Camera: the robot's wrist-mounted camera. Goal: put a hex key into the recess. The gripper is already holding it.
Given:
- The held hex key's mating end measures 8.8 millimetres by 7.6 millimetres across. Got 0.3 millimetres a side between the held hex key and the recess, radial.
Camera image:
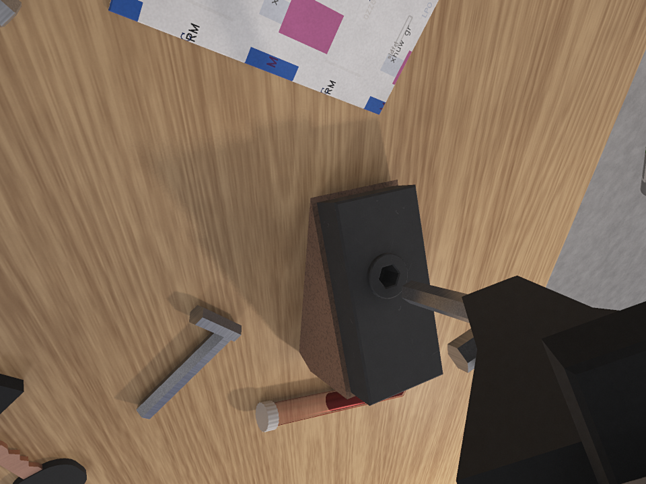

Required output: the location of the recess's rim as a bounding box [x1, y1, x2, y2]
[379, 265, 398, 287]
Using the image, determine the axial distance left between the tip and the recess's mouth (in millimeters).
10.2 mm
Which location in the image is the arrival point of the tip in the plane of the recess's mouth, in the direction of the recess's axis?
(394, 287)
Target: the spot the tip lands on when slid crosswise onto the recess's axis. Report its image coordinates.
(404, 279)
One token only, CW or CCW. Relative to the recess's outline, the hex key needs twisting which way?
CW
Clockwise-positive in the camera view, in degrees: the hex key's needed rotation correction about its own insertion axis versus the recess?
15°
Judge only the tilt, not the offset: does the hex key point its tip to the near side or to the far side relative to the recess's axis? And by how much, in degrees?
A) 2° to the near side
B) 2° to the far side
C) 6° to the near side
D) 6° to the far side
D
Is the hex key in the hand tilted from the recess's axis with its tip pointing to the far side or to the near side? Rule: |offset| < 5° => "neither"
far side
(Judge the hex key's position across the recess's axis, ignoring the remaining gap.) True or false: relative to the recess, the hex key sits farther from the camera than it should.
True
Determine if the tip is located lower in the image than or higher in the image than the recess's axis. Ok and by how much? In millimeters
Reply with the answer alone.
lower, 3.8 mm
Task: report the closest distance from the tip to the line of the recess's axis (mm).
5.4 mm
